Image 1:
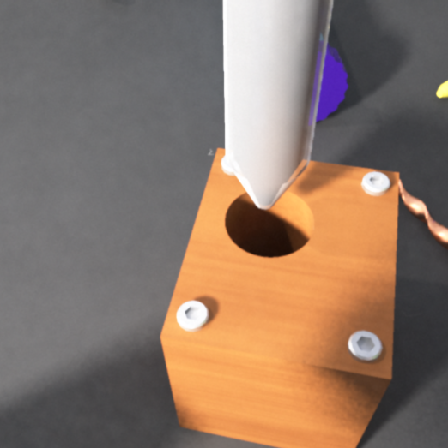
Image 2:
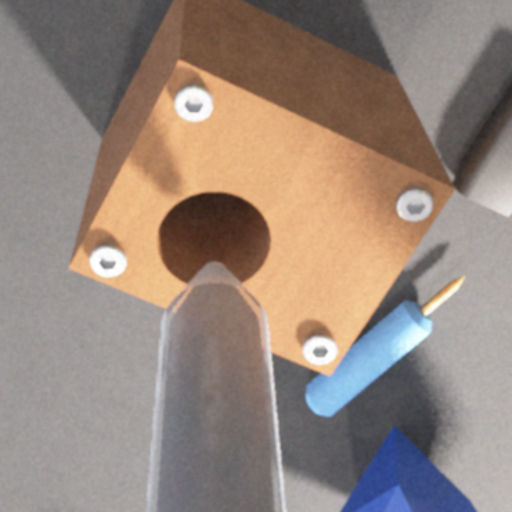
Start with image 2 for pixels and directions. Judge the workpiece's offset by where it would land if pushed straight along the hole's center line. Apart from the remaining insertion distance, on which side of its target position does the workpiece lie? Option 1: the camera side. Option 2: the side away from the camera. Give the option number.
2
